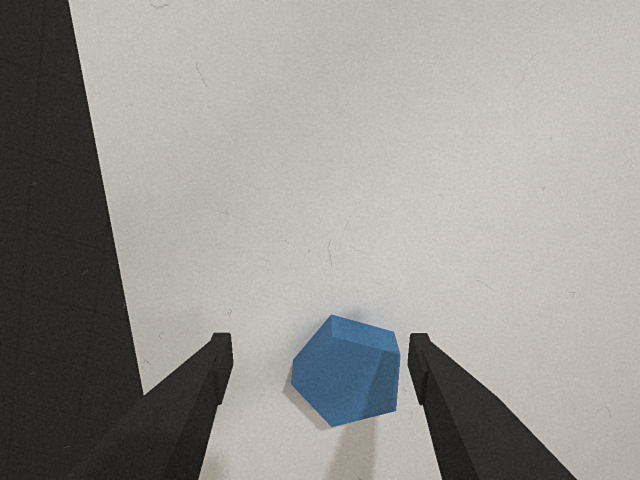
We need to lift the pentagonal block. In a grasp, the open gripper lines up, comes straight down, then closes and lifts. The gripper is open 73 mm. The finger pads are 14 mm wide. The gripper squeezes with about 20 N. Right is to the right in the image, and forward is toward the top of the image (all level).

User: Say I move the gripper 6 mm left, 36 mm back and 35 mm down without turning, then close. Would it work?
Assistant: No.

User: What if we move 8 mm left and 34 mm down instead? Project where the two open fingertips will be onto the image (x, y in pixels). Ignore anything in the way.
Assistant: [230, 306] and [379, 307]

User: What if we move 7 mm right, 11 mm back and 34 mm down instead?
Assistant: [262, 325] and [408, 325]

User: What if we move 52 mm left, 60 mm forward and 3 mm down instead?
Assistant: [80, 208] and [278, 208]

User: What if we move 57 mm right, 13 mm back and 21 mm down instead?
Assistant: [362, 345] and [517, 345]
